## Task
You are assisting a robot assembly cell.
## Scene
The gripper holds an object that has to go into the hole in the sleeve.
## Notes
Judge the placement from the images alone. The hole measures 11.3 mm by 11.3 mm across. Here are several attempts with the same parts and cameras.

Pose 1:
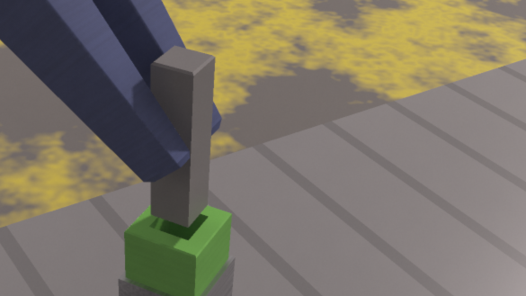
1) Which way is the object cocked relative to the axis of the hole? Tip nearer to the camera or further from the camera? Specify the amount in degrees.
0.0 degrees
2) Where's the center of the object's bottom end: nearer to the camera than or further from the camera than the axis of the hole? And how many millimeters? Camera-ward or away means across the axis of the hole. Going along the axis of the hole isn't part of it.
0.0 mm
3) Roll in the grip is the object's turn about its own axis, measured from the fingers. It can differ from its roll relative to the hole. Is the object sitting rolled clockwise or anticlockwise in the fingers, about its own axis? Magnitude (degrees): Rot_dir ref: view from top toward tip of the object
0.0 degrees
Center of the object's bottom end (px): (179, 211)
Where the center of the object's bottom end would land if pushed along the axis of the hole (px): (179, 221)
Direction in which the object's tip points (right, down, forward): [-0.03, 0.79, 0.61]

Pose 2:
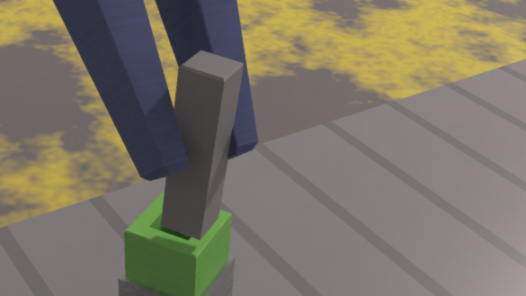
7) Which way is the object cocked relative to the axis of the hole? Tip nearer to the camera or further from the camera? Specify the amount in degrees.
Nearer, 1.8 degrees
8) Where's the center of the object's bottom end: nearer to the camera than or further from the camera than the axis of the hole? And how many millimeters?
Nearer, 7.6 mm
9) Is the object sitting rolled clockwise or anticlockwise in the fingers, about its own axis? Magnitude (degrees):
Anticlockwise, 29.7 degrees
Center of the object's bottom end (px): (189, 223)
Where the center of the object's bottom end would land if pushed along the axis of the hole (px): (188, 240)
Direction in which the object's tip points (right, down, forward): [-0.11, 0.81, 0.58]

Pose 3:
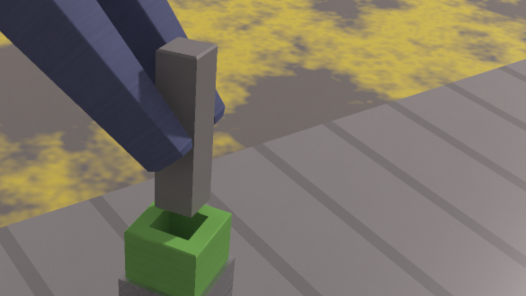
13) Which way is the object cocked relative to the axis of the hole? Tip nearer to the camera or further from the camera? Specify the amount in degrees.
Nearer, 5.6 degrees
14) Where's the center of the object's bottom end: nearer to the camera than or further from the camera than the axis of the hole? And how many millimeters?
Further, 4.1 mm
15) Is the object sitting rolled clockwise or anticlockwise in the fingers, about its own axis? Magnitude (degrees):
Anticlockwise, 0.1 degrees
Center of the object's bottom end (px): (182, 204)
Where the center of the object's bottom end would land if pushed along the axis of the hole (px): (182, 212)
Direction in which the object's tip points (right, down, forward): [-0.03, 0.85, 0.53]

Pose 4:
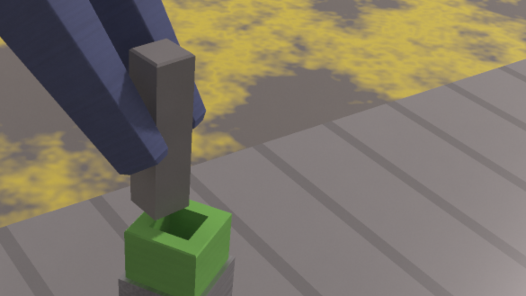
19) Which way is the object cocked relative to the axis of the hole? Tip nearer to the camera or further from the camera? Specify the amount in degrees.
Nearer, 0.7 degrees
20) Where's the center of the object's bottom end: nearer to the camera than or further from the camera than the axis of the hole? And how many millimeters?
Further, 1.9 mm
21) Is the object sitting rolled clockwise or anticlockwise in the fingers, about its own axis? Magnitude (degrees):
Clockwise, 24.4 degrees
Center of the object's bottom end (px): (159, 204)
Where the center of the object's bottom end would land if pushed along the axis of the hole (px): (159, 216)
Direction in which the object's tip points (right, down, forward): [-0.04, 0.80, 0.60]

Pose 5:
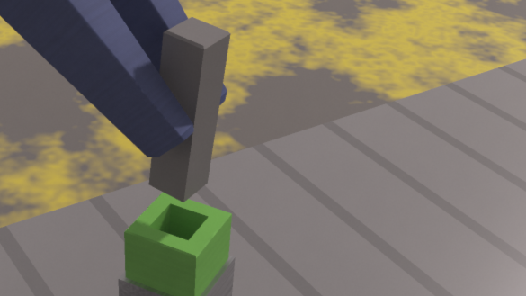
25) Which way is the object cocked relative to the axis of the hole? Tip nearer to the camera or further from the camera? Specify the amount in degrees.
Further, 2.0 degrees
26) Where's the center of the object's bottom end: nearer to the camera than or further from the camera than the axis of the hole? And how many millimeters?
Further, 2.5 mm
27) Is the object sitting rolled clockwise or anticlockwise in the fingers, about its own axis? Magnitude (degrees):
Clockwise, 6.8 degrees
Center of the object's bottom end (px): (178, 185)
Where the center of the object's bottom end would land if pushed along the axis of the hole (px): (177, 215)
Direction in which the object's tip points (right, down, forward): [-0.11, 0.77, 0.63]

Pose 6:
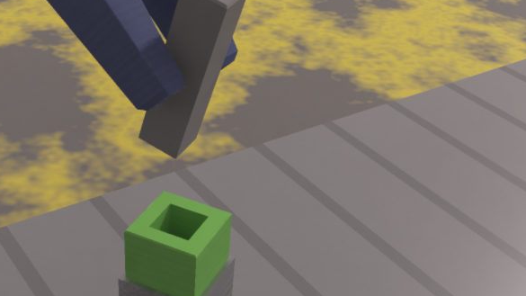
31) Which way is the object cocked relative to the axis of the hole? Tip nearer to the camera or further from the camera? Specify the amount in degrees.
Further, 8.0 degrees
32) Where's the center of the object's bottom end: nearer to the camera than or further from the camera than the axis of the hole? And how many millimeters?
Further, 4.2 mm
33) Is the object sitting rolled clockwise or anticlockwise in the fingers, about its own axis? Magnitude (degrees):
Anticlockwise, 13.3 degrees
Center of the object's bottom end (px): (167, 139)
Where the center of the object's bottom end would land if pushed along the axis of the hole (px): (166, 211)
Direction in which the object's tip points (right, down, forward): [-0.26, 0.68, 0.69]

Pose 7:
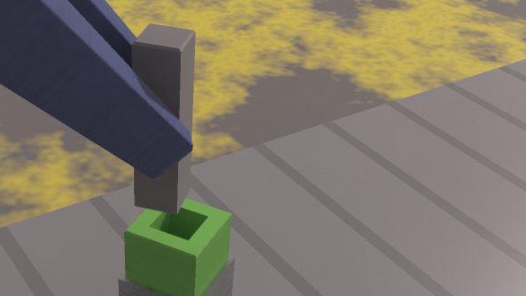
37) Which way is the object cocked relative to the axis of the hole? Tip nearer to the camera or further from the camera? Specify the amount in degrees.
0.0 degrees
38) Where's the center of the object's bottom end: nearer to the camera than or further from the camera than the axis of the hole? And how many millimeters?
Nearer, 5.7 mm
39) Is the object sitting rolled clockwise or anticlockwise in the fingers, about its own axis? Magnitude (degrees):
Clockwise, 24.0 degrees
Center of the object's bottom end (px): (162, 199)
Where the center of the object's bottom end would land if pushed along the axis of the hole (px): (162, 235)
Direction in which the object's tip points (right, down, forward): [-0.03, 0.79, 0.61]

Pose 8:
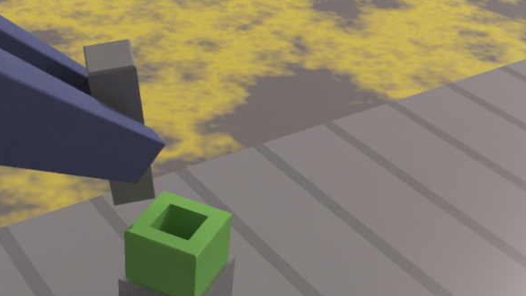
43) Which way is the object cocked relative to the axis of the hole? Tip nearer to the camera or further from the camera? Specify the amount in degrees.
Further, 11.1 degrees
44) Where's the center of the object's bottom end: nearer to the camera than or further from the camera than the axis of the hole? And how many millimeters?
Further, 6.9 mm
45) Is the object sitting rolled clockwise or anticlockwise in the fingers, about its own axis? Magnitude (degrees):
Clockwise, 20.4 degrees
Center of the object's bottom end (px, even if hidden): (132, 188)
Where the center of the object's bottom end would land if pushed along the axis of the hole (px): (132, 205)
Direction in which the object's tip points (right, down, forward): [0.06, 0.66, 0.75]
